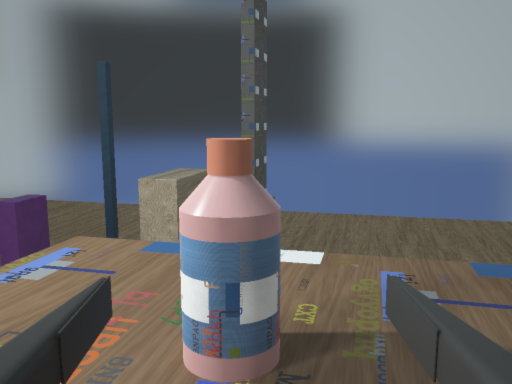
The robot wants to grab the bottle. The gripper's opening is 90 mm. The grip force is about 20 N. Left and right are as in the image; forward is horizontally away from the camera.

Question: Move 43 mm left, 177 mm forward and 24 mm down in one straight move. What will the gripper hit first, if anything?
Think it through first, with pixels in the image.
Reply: Path of the gripper's tip: (249, 294) to (192, 233)
Height above the table: 98 mm to 74 mm
After 131 mm, a finger hits the bottle at (275, 231).
Answer: The bottle

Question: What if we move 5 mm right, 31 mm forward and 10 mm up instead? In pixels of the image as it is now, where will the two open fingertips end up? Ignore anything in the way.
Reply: (148, 240) and (378, 239)

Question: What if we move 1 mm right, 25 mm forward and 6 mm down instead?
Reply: (134, 285) and (369, 283)

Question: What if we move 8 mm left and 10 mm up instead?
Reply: (86, 266) and (364, 264)

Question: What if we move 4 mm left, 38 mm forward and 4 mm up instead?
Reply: (130, 250) and (351, 248)

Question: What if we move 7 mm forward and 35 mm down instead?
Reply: (122, 381) and (376, 379)

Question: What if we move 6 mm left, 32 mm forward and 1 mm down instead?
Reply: (120, 266) and (347, 265)

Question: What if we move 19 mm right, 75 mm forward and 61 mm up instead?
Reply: (195, 111) and (387, 110)

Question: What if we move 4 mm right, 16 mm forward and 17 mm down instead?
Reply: (138, 325) and (383, 323)
